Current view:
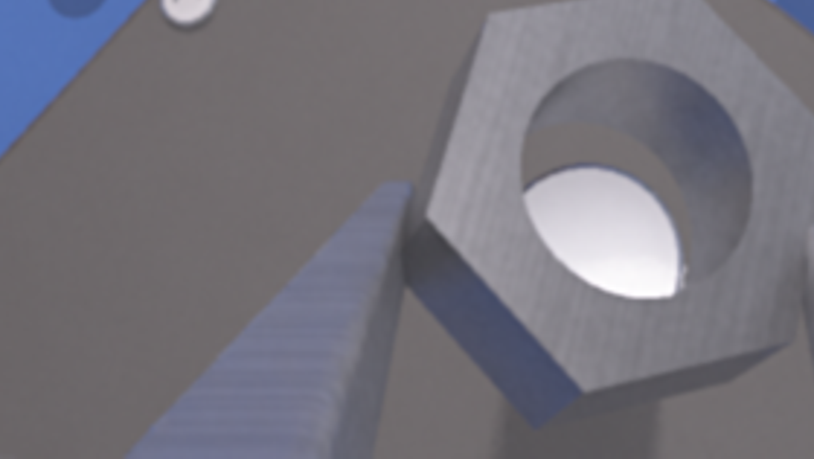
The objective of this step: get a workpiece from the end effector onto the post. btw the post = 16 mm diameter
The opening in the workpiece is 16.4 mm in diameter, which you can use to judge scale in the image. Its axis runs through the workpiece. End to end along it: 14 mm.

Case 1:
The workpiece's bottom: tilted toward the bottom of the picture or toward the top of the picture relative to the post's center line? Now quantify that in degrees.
8 deg down
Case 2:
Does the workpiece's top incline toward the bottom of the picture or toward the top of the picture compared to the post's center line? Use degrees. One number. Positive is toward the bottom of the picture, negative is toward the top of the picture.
-8
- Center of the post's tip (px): (586, 260)
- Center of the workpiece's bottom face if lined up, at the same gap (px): (585, 240)
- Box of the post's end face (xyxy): [496, 169, 677, 355]
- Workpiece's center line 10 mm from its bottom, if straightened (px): (584, 209)
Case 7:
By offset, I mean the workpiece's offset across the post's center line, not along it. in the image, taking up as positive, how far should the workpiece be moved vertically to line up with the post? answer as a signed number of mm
-1 mm
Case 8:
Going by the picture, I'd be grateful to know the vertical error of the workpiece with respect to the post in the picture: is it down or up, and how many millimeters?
Up, 1 mm
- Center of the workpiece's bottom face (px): (586, 229)
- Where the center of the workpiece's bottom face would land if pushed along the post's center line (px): (587, 250)
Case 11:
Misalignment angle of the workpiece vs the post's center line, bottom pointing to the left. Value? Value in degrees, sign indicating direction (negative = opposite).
15
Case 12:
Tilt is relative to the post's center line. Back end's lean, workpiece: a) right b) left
a
